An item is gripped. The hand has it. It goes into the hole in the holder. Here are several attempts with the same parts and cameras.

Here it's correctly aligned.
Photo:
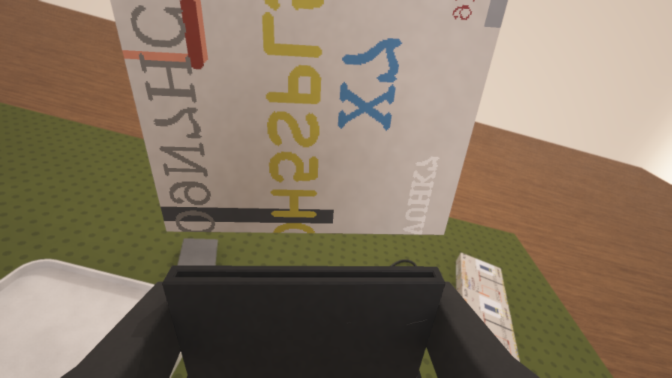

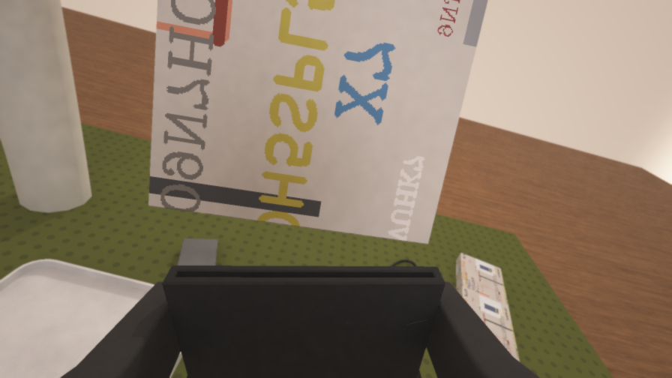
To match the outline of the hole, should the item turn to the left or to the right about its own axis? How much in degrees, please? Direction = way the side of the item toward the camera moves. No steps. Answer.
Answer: 1° right
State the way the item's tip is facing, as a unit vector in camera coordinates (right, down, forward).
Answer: [-0.17, 0.96, 0.21]
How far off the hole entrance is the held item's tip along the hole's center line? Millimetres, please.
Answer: 12.4 mm

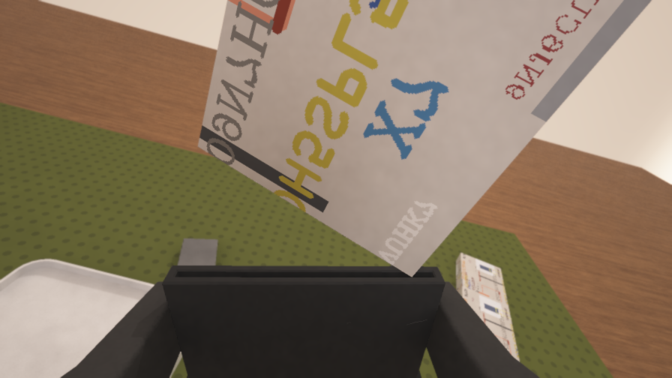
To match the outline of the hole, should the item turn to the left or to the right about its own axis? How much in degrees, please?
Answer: 23° right
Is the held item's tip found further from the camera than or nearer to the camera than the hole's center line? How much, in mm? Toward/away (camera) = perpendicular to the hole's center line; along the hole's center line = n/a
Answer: 7.3 mm further
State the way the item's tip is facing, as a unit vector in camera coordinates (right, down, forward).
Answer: [-0.40, 0.74, 0.54]
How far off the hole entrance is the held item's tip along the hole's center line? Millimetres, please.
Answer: 11.5 mm

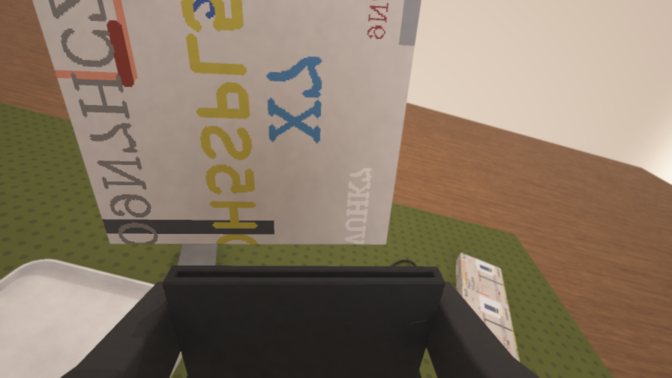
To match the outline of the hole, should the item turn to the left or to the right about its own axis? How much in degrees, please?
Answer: 0°
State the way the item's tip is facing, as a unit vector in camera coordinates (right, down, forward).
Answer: [-0.05, 0.89, 0.45]
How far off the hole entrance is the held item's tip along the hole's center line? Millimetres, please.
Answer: 7.5 mm

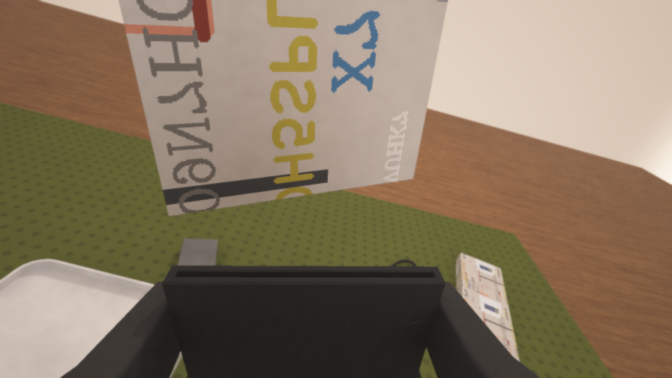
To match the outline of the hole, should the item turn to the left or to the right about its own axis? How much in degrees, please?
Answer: 19° left
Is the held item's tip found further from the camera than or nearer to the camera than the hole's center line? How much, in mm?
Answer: 9.2 mm further
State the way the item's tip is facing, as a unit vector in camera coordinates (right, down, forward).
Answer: [-0.06, 0.87, 0.49]
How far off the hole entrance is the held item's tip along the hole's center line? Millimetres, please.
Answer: 14.2 mm

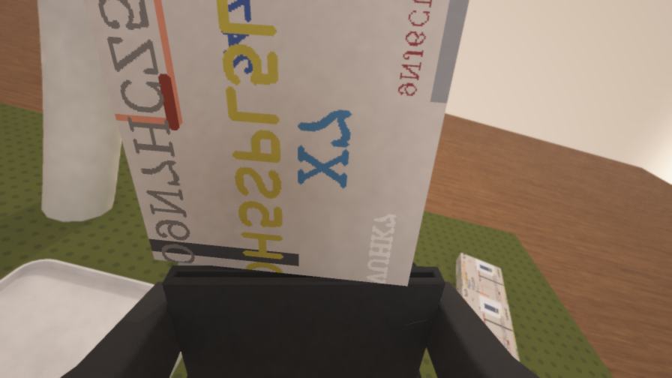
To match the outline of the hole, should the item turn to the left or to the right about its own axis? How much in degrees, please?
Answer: 8° right
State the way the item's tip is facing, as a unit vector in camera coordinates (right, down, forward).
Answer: [-0.06, 0.88, 0.48]
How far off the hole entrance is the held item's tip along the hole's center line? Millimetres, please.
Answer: 0.3 mm

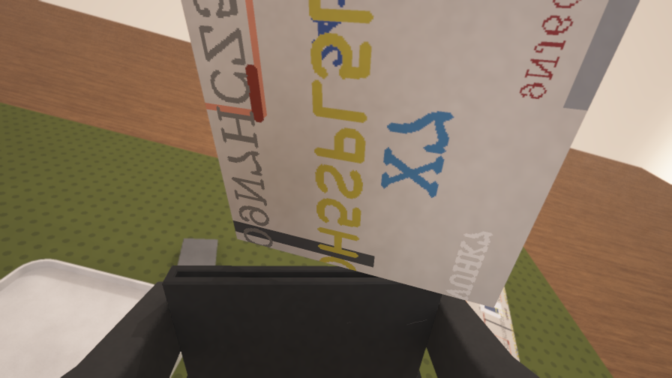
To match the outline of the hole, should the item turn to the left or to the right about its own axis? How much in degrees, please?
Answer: 22° right
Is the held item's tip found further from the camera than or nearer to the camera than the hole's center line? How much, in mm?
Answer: 1.3 mm nearer
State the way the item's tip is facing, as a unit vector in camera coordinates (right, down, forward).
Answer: [-0.01, 0.82, 0.58]
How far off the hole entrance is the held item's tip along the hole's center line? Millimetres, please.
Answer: 3.3 mm

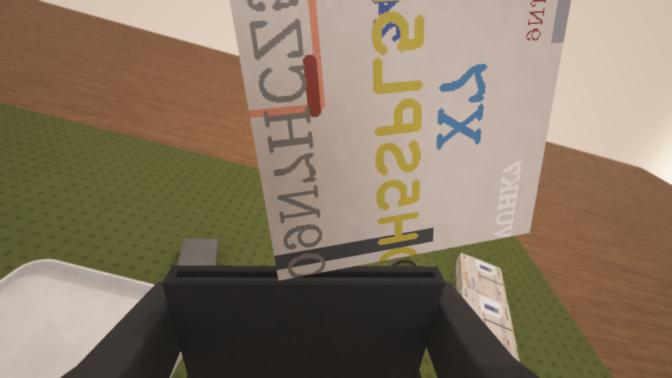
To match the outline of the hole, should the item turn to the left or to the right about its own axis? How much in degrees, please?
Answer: 9° left
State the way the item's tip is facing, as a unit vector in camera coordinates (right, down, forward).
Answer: [0.07, 0.92, 0.38]
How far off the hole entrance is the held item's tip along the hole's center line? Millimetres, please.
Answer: 6.8 mm
